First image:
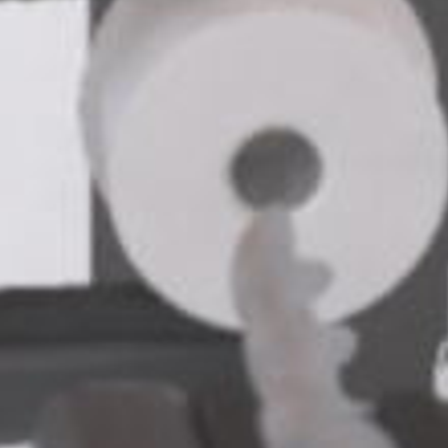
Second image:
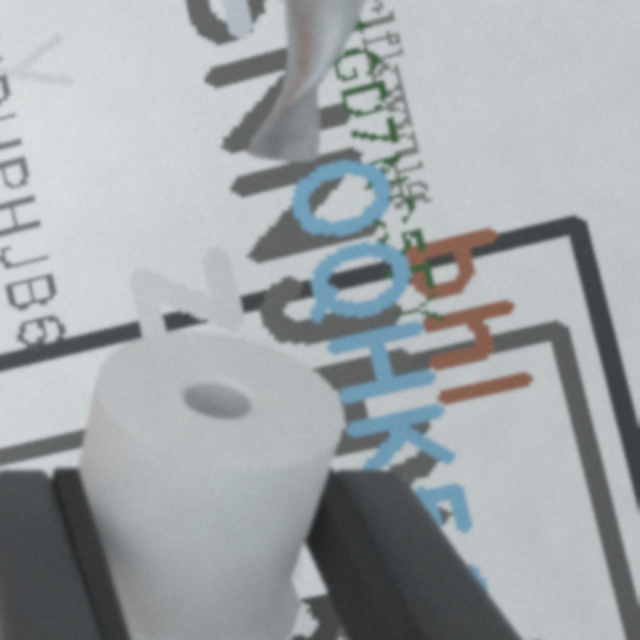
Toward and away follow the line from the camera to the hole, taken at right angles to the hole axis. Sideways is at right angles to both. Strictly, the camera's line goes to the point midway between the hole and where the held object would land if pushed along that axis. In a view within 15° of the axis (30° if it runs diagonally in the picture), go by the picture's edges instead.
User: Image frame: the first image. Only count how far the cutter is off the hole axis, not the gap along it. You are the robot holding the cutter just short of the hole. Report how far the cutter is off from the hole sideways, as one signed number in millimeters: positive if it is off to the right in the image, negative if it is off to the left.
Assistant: -1.9 mm
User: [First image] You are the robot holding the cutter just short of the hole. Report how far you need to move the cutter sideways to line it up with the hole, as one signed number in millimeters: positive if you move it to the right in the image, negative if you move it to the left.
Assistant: +1.9 mm
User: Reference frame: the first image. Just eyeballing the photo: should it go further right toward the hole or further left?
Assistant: It should go further right.
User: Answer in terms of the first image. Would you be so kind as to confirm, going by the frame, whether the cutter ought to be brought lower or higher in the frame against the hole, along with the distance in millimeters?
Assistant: Lower, 0.7 mm
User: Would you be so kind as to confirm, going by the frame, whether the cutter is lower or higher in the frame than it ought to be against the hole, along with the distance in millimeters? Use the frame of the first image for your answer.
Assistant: Higher, 0.7 mm
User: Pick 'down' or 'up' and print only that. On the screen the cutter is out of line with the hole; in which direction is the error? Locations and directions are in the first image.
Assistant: up
